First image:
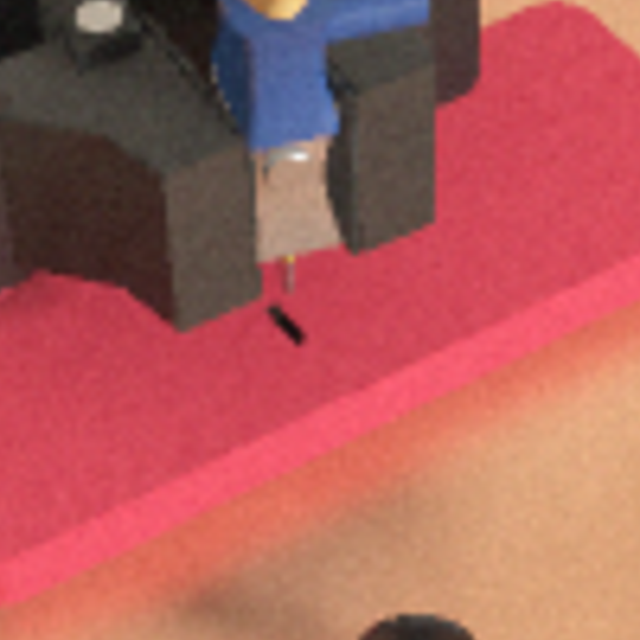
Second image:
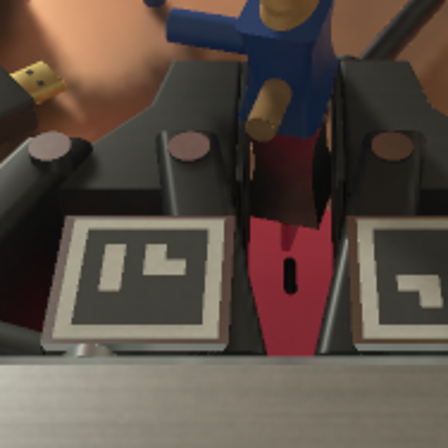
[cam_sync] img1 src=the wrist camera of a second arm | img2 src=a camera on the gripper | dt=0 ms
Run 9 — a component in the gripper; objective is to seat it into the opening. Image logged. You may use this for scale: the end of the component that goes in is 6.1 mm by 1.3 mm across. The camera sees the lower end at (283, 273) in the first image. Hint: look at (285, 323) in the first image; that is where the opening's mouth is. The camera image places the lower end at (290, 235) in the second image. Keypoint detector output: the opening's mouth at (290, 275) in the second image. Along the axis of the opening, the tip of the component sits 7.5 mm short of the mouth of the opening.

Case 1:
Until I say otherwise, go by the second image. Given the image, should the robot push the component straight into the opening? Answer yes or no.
No. Turn the component 17° anticlockwise, as seen from its top. Then guide it straight in.

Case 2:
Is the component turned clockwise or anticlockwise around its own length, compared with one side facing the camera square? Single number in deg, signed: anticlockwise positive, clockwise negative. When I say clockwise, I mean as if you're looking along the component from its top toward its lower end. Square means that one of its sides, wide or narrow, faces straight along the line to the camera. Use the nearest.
-15

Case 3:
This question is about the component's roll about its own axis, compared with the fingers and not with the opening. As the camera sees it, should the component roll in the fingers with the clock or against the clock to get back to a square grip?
against the clock
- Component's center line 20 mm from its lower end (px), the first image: (275, 124)
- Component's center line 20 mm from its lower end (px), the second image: (290, 119)
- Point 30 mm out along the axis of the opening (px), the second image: (290, 103)
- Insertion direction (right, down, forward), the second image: [0.00, 0.82, 0.57]
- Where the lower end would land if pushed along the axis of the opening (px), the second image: (290, 275)
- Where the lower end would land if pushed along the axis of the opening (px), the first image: (285, 324)
